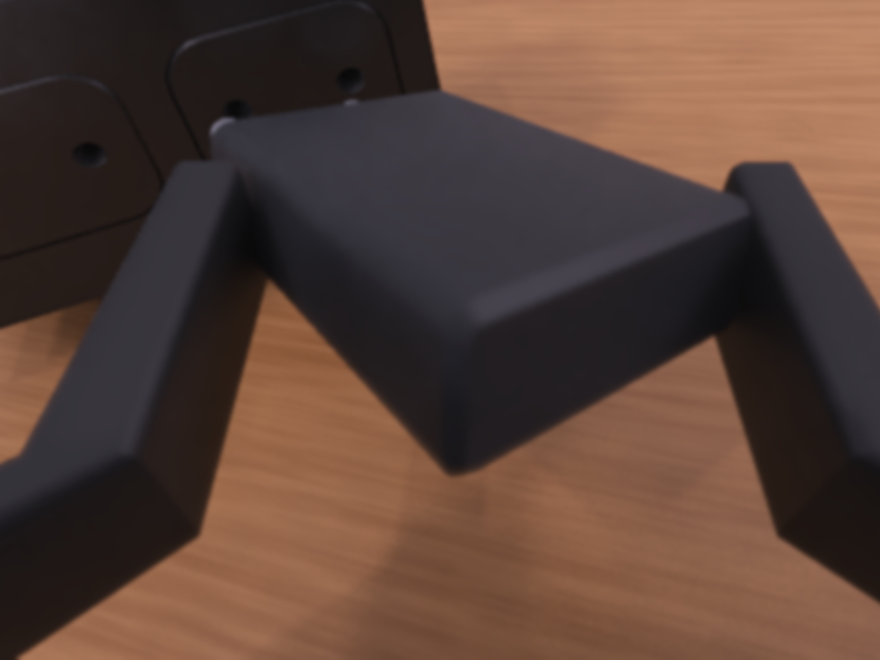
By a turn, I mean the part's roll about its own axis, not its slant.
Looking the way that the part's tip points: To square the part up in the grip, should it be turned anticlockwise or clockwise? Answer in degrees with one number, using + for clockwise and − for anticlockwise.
-2.1
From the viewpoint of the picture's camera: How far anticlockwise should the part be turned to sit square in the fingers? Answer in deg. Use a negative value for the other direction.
2.1
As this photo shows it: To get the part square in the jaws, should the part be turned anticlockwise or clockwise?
anticlockwise
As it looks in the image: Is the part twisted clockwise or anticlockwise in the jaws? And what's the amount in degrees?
2.1° clockwise
